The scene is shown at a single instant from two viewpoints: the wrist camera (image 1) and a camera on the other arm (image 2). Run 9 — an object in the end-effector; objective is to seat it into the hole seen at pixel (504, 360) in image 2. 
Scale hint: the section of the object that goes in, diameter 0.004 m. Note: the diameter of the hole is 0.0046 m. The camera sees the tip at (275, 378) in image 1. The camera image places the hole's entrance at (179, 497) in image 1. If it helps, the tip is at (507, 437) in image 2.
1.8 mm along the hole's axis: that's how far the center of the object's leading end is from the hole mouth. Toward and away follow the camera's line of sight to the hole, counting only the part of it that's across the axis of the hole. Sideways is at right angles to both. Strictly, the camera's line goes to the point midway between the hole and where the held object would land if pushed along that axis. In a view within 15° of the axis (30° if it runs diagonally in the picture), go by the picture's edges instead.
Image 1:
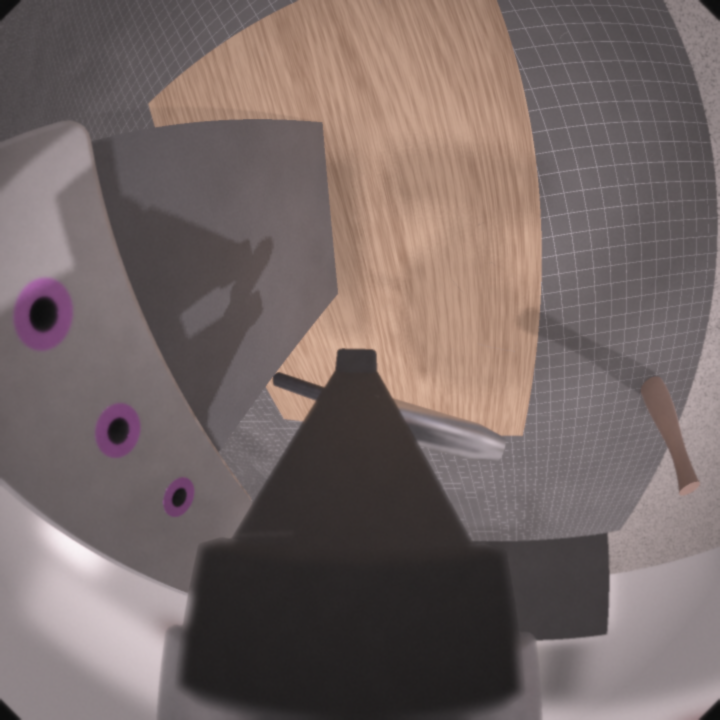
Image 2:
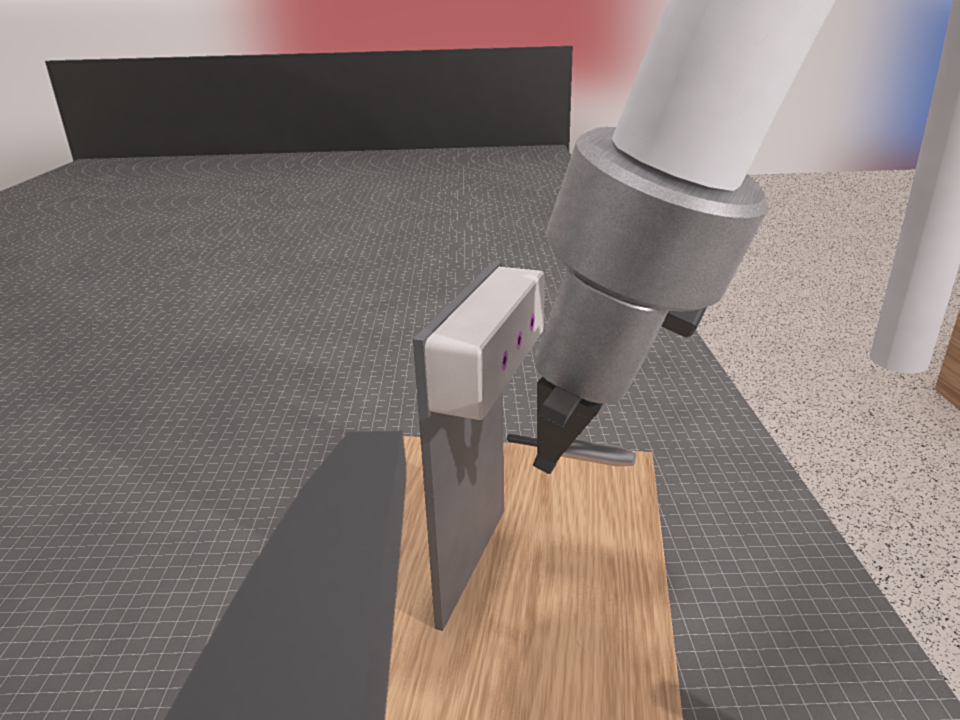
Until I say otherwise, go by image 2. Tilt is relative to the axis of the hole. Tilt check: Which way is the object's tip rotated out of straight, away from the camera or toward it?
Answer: The tip is rotated 6° away from the camera.

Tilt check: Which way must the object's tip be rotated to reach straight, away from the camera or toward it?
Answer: The tip must be rotated 6° toward the camera.

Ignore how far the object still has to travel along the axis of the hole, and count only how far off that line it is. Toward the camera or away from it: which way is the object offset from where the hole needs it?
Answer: Away

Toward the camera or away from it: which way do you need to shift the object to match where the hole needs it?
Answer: Toward

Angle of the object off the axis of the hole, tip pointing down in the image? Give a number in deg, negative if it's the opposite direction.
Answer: 1

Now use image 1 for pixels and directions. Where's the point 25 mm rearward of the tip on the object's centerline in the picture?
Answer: (362, 408)

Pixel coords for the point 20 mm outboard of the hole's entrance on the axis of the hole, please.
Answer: (258, 538)

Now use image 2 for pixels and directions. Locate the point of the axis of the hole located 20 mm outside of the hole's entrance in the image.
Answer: (548, 366)

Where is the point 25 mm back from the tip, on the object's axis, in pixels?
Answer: (558, 446)

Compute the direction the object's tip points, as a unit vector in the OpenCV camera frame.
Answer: [-0.90, -0.11, 0.42]

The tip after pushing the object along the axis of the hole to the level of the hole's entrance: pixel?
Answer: (504, 437)

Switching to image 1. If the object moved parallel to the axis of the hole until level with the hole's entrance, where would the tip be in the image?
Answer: (269, 377)
